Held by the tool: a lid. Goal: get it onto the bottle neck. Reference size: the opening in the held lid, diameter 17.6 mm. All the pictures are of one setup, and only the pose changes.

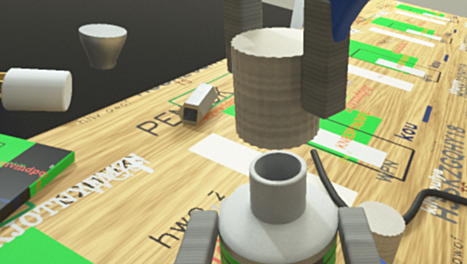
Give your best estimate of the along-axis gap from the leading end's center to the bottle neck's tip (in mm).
13.3 mm

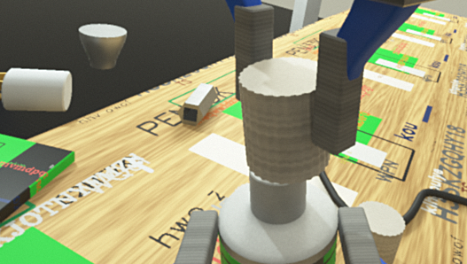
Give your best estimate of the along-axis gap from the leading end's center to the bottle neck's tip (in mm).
5.7 mm

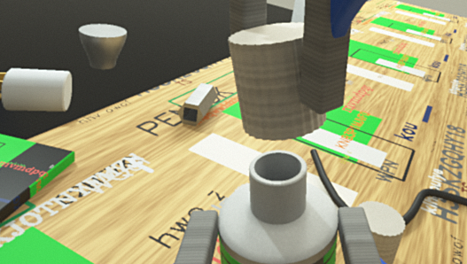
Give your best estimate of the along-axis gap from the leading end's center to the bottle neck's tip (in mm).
15.0 mm

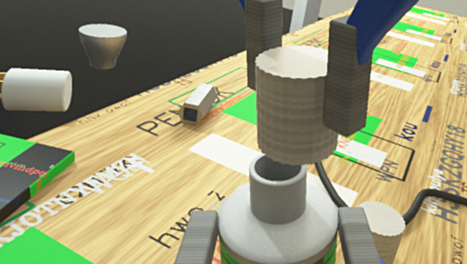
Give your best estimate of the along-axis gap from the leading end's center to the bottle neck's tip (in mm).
7.2 mm

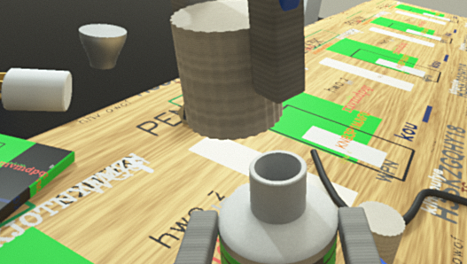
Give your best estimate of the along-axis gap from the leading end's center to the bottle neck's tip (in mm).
23.6 mm

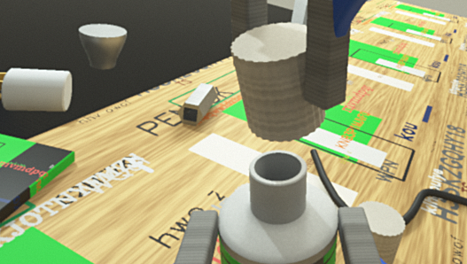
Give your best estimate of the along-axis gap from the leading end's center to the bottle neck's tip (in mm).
12.3 mm

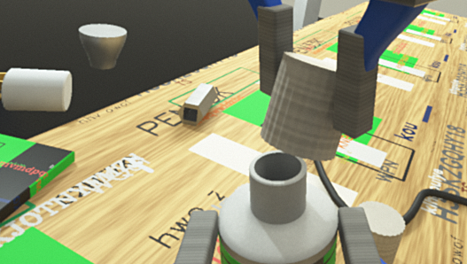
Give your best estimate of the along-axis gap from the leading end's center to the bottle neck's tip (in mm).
4.6 mm

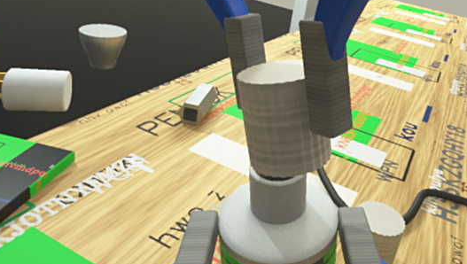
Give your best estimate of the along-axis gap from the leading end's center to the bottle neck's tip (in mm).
5.0 mm
